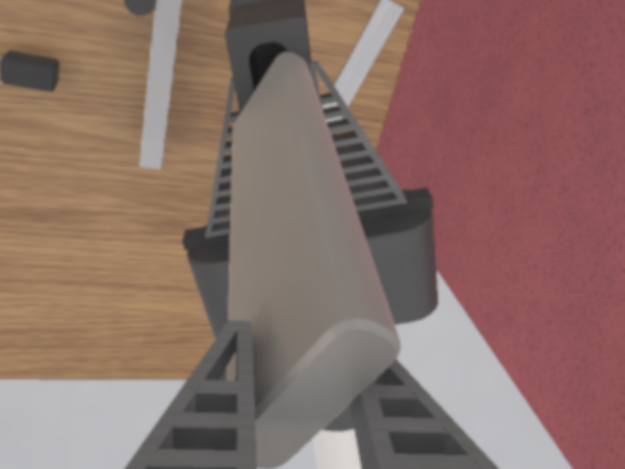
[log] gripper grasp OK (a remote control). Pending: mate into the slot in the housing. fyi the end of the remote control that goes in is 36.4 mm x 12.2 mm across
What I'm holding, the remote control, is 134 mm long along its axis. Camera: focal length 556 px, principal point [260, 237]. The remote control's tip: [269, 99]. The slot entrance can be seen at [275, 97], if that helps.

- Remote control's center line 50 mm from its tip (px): [277, 162]
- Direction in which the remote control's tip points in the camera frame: [-0.03, -0.56, 0.83]
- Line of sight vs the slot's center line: 20 degrees
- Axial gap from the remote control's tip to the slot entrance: 2.1 mm
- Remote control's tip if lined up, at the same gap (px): [275, 99]
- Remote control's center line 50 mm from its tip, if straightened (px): [267, 163]
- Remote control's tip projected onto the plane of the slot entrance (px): [269, 97]

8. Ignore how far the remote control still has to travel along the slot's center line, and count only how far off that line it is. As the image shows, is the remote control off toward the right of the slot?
No

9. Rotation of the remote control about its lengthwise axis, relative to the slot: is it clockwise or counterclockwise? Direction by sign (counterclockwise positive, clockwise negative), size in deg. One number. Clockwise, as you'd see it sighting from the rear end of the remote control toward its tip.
-42

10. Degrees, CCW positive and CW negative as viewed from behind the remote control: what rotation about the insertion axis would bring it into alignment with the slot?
42°

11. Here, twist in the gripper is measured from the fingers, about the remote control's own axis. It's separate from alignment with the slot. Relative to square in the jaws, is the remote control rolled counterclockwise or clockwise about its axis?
Clockwise

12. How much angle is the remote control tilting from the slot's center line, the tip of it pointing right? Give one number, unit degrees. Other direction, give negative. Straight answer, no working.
-3

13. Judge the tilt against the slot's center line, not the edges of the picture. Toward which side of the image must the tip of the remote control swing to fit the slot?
Right
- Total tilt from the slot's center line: 3 degrees
